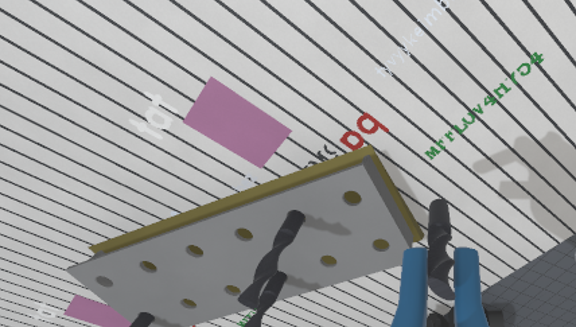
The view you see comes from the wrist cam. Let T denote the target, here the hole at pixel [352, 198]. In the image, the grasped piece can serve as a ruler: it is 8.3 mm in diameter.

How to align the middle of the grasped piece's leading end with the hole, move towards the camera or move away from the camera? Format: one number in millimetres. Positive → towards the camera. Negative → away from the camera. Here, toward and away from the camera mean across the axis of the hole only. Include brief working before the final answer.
Leading end at x=438, y=207, hole at x=352, y=198
Gap along the axis ≈ 23.0 mm
Pushed straight in, it lands at x=439, y=180
Its miss has a component of 36.1 px towards the camera
Scale that way ≈ 1.72 px/mm
Offset = 36.1 / 1.72 = 21.0 mm
So: -21.0

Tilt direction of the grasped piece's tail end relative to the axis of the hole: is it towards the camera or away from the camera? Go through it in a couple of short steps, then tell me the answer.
If it were straight, the grasped piece would be seen about 34° from end-on
It's seen about 15° from end-on
Its tail end leans 34 - 15 = 19° towards the camera, so its leading end points away from the camera
So: towards
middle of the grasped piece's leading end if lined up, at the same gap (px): x=341, y=226
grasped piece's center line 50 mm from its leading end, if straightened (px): x=436, y=294
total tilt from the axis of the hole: 19°
